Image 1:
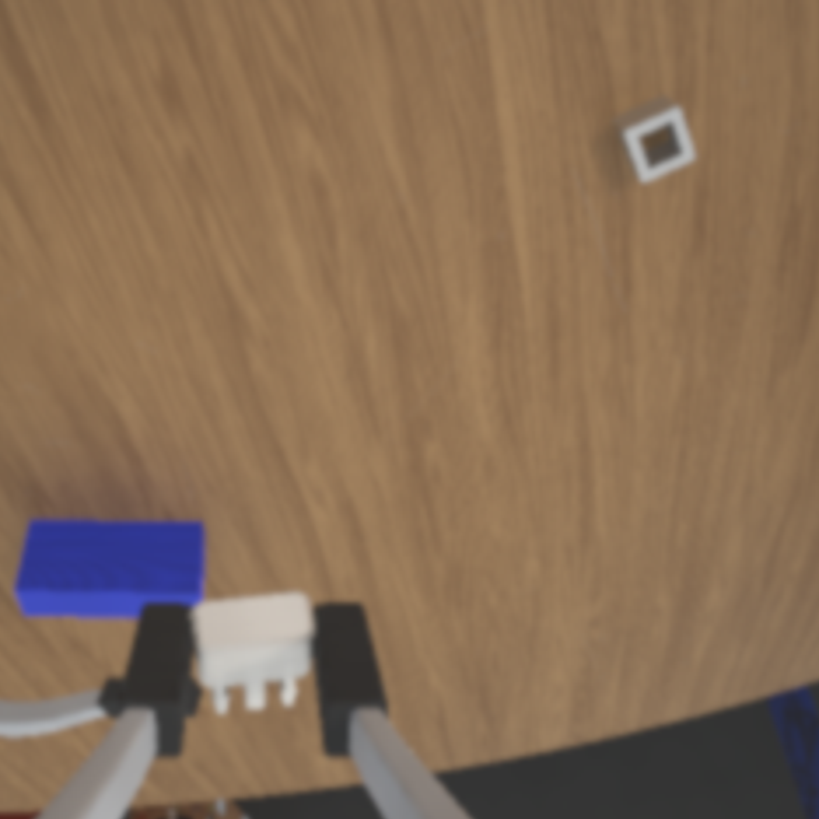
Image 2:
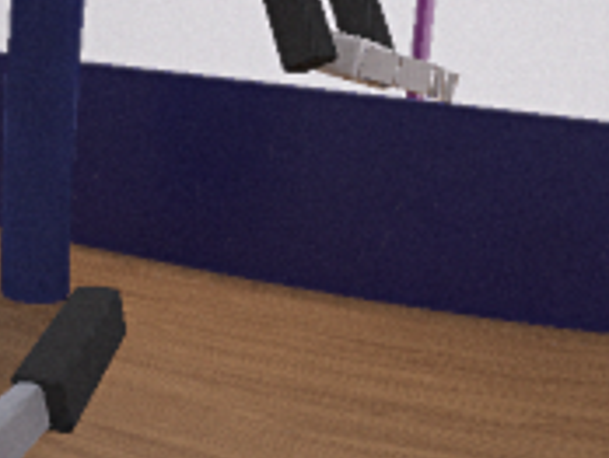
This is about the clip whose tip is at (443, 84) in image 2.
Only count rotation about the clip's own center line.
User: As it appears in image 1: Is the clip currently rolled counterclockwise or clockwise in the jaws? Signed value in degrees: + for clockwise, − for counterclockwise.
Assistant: -7

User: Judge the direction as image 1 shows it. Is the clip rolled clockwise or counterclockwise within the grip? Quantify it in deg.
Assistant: counterclockwise, 7°

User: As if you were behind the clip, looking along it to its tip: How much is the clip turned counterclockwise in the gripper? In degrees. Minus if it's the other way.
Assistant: 7

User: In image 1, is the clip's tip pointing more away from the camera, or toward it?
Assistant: away
